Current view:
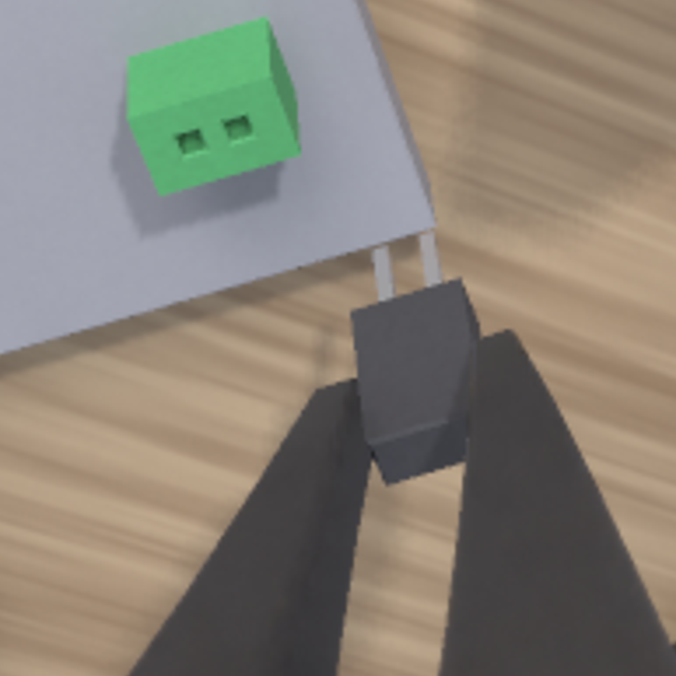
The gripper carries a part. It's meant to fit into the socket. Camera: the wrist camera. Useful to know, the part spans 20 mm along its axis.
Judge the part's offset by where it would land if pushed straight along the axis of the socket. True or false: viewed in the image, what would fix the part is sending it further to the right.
False
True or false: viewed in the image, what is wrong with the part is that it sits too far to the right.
True
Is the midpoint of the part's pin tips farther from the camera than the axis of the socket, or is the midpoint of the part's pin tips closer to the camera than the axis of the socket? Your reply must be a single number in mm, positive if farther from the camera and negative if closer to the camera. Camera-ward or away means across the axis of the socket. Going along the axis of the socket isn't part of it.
9.7
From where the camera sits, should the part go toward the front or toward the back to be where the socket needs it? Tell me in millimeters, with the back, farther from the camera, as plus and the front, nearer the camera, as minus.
-9.7 mm
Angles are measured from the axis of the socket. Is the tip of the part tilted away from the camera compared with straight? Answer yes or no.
no
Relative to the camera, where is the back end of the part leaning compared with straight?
Away from the camera
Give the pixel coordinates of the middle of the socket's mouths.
(214, 137)
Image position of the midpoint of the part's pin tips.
(404, 246)
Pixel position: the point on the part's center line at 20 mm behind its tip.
(433, 446)
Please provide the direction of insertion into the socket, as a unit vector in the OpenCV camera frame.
[-0.12, -0.49, 0.86]
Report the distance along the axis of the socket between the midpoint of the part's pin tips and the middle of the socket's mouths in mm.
1.6 mm
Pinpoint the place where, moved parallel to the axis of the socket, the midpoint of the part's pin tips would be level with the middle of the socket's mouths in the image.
(403, 233)
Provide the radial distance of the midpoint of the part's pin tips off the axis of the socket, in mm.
16.0 mm
